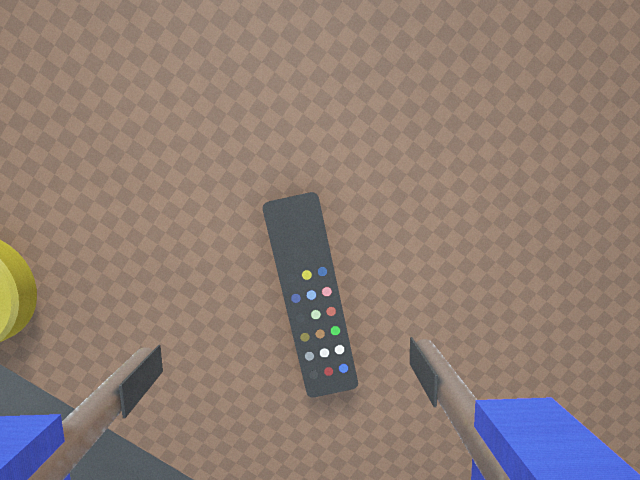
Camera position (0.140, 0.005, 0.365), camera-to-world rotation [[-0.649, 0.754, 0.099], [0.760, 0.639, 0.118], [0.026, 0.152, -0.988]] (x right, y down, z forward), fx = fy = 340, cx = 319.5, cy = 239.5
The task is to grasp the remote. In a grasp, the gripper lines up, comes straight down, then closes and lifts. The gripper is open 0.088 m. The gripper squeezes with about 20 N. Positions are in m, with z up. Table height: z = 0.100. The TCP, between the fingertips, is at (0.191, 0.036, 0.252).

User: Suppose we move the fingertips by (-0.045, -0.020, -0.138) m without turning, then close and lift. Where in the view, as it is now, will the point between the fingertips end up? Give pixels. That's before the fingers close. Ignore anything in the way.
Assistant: (318, 203)

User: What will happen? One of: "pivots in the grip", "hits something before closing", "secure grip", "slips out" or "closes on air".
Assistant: secure grip

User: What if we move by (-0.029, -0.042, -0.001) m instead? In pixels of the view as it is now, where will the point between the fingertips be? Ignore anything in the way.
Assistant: (245, 216)

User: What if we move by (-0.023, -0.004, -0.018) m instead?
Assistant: (319, 286)
